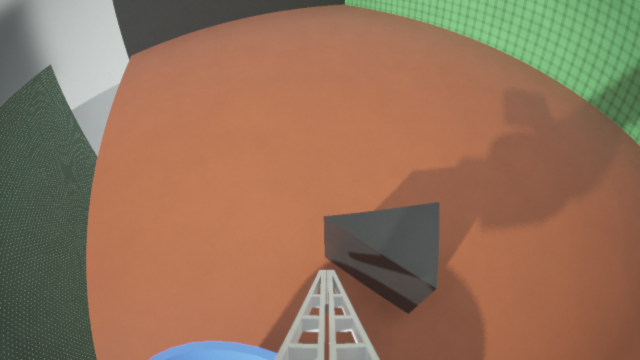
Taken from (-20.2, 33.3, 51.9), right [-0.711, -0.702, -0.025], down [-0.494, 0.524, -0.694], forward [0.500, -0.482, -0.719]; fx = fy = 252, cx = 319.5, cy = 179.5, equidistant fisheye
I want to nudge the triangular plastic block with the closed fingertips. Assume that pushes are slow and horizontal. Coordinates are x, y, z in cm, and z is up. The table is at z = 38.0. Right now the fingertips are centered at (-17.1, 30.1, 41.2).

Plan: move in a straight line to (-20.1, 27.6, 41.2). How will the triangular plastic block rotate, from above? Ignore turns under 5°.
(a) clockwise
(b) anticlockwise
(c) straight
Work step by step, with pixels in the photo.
The push goes from (326, 274) to (411, 275).
In the photo, it goes mostly right.
The center of mass is at (391, 254). Projected to the push's height, it's at (396, 244).
The push's line passes below the center of mass.
Pushing right, below the center of mass, turns it counterclockwise.
Answer: b

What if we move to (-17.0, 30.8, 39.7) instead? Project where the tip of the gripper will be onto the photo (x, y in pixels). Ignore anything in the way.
(317, 294)

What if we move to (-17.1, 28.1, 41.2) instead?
(355, 245)
